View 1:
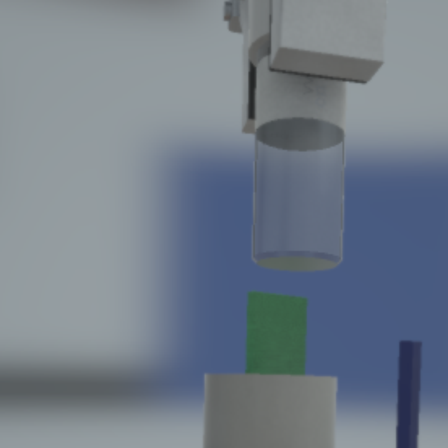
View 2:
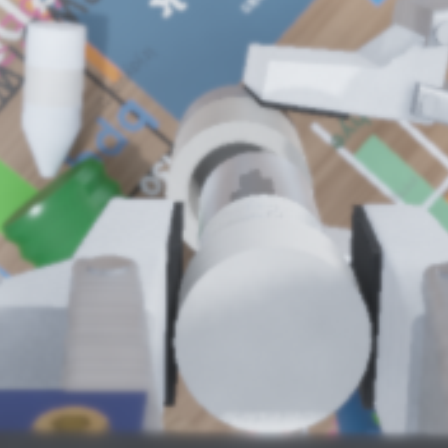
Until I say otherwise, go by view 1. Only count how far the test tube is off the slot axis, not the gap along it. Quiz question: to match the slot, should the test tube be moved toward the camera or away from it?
Away from it

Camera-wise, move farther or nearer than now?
Farther

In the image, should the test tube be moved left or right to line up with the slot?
Left

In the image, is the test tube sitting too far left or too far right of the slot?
Right
